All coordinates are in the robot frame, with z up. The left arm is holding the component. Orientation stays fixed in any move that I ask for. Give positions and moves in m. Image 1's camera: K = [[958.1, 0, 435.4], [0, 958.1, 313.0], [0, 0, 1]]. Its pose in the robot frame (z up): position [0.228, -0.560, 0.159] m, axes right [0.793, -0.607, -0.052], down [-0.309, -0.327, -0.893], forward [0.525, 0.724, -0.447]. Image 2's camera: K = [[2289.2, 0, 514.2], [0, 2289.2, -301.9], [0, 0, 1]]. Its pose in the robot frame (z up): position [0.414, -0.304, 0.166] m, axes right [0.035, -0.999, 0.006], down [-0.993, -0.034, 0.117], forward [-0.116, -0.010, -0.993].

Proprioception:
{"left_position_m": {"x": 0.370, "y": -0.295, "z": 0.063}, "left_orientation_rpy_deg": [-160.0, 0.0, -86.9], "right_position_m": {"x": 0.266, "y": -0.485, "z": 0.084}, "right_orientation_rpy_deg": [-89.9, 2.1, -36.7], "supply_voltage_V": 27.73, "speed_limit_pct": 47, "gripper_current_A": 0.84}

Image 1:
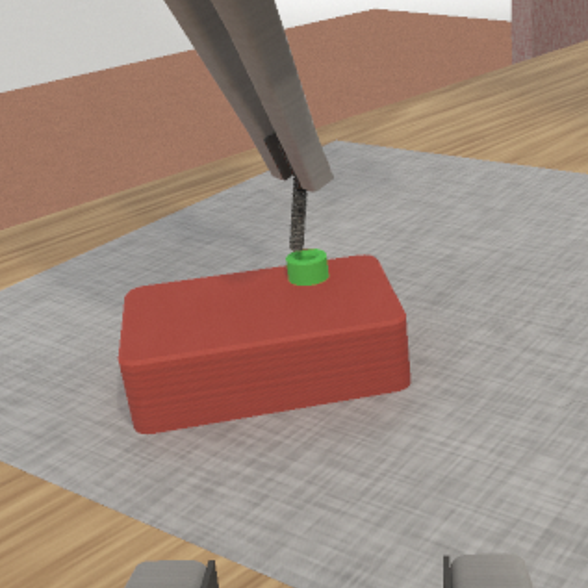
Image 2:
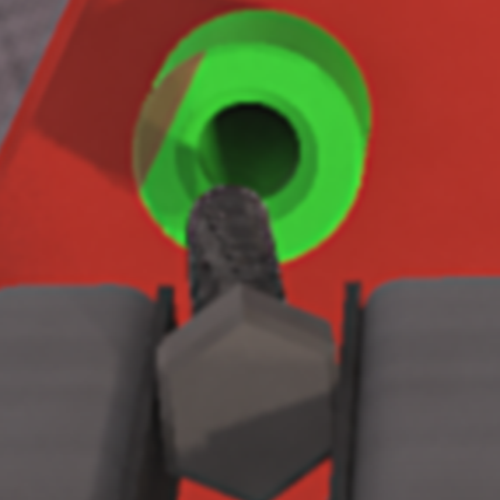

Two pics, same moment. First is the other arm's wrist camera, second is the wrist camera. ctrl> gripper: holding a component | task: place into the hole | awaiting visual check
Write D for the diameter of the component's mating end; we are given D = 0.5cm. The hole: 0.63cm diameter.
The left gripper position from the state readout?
{"x": 0.370, "y": -0.295, "z": 0.063}
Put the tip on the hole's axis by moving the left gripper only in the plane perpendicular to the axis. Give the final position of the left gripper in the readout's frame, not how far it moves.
{"x": 0.373, "y": -0.296, "z": 0.063}
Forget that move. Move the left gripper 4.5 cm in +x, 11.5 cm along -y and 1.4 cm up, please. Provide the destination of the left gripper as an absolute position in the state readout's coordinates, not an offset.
{"x": 0.415, "y": -0.410, "z": 0.077}
